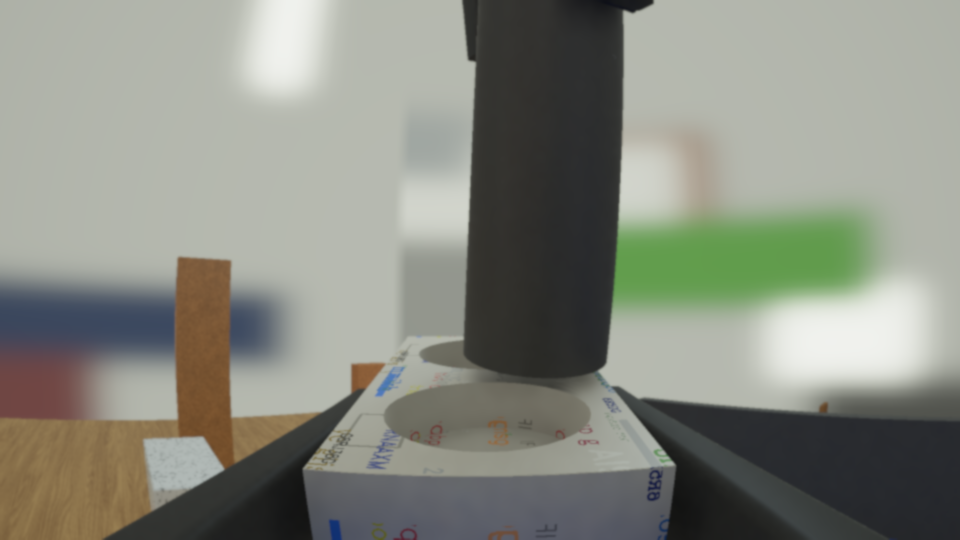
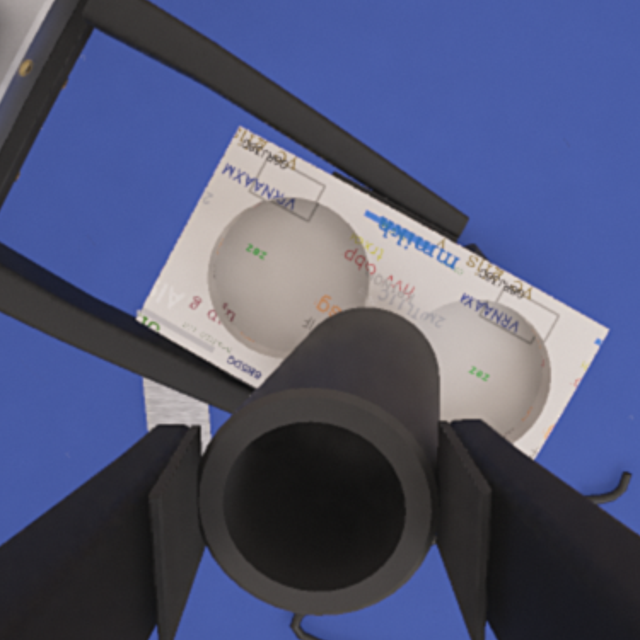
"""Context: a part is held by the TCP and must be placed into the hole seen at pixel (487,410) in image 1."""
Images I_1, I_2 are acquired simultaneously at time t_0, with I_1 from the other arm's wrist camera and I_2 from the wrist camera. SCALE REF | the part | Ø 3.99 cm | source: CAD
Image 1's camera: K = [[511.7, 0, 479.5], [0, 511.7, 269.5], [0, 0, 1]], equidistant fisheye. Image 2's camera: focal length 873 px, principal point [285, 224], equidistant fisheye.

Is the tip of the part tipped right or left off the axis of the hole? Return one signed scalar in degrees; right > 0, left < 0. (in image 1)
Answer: -3

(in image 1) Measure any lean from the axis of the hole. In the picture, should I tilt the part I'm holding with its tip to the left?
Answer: No

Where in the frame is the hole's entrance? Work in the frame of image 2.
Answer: [288, 278]

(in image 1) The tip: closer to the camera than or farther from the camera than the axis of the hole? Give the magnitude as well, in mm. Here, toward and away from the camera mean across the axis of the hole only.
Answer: farther, 32 mm

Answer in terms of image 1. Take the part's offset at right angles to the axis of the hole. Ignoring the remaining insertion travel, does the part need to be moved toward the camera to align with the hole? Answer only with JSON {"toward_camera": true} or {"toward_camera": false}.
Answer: {"toward_camera": true}

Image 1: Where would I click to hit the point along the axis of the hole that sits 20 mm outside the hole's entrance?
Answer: [486, 320]

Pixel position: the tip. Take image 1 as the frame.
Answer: [535, 354]

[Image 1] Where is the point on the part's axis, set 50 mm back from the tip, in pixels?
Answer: [546, 170]

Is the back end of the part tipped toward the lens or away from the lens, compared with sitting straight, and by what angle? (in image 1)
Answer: Toward the lens, 4°

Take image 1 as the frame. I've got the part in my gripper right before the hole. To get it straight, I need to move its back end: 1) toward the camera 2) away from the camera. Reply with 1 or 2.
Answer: 2

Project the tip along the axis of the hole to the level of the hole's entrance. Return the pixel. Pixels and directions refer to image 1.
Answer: [535, 372]

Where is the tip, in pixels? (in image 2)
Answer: [366, 379]

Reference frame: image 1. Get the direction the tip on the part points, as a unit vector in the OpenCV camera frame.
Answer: [-0.04, 0.99, 0.13]

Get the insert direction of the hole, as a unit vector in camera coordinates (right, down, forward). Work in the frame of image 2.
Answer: [0.09, -0.02, 1.00]

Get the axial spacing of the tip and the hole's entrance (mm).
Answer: 5 mm

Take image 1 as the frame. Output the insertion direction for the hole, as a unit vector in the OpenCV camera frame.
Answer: [0.01, 1.00, 0.06]

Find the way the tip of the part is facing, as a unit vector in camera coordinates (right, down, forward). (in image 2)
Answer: [0.17, -0.03, 0.98]

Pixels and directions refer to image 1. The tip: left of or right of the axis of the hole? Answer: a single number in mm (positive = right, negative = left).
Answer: 12

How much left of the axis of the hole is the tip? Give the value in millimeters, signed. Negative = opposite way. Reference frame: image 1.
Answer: -12

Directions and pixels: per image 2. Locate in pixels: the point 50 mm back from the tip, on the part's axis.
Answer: [346, 428]

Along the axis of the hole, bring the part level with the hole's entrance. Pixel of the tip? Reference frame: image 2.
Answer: [366, 376]

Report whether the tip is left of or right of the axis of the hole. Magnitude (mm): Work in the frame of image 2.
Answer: right, 22 mm

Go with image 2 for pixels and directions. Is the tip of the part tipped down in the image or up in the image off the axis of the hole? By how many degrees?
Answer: up, 1 degree

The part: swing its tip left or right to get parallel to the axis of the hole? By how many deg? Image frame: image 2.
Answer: left, 5 degrees

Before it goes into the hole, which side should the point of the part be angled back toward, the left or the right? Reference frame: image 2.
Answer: It should be angled back toward the left.
